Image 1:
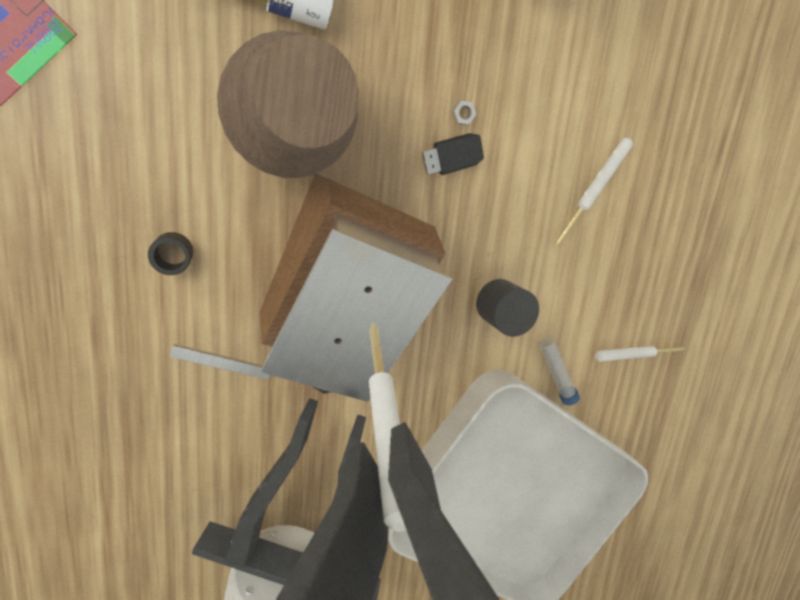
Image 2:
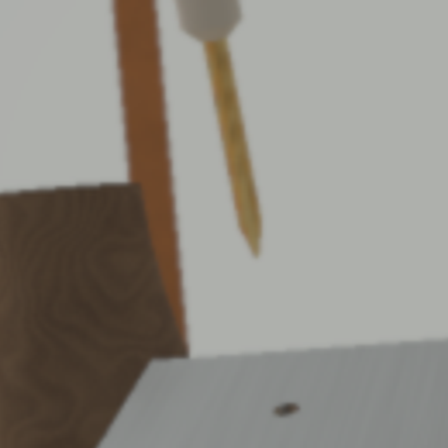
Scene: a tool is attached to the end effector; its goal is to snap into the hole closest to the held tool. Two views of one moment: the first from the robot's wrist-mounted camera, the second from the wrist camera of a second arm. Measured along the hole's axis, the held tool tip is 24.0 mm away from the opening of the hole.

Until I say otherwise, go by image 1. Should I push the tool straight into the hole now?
Yes. It's lined up and straight, so slide it straight in.
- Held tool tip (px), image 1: (372, 322)
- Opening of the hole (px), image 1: (368, 289)
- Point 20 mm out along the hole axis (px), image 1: (371, 316)
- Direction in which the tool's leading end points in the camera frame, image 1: [-0.12, -0.58, 0.80]
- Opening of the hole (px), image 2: (286, 409)
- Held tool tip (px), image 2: (257, 258)
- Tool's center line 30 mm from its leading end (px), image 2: (217, 52)
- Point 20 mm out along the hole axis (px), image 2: (261, 284)
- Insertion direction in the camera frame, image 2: [0.17, 0.93, 0.33]
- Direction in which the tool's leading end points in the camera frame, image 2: [0.17, 0.93, 0.33]
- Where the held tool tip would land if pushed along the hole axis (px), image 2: (286, 409)
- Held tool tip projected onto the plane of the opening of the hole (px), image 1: (368, 289)
